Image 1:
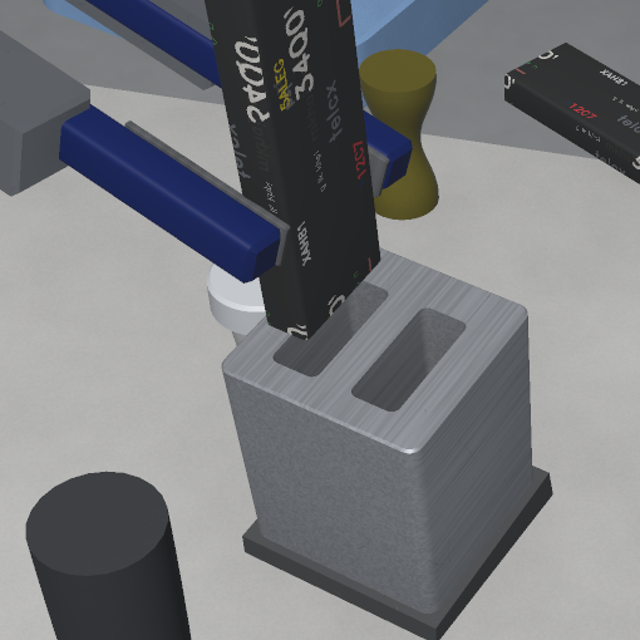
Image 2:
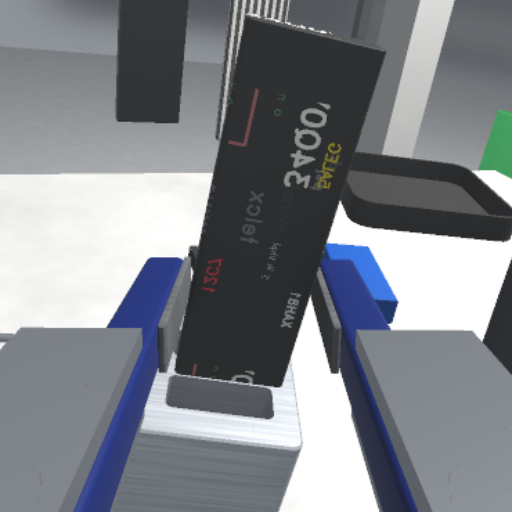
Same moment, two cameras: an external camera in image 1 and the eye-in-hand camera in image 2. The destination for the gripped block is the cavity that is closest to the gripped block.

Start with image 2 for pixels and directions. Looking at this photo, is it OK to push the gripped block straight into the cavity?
Yes. It's lined up and straight, so slide it straight in.
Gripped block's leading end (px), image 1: (325, 290)
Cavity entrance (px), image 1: (331, 325)
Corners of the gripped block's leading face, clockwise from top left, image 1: (342, 241), (383, 258), (307, 342), (264, 324)
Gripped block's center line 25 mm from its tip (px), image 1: (311, 199)
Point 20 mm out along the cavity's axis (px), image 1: (320, 256)
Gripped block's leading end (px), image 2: (229, 367)
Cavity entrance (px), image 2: (220, 396)
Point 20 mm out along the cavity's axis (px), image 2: (236, 337)
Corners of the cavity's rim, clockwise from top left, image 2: (169, 374), (271, 388), (274, 420), (164, 406)
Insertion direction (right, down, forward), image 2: [-0.23, 0.89, 0.39]
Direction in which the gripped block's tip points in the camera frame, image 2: [-0.23, 0.89, 0.39]
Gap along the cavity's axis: 10.4 mm
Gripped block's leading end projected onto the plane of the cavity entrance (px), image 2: (221, 397)
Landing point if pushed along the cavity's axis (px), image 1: (330, 325)
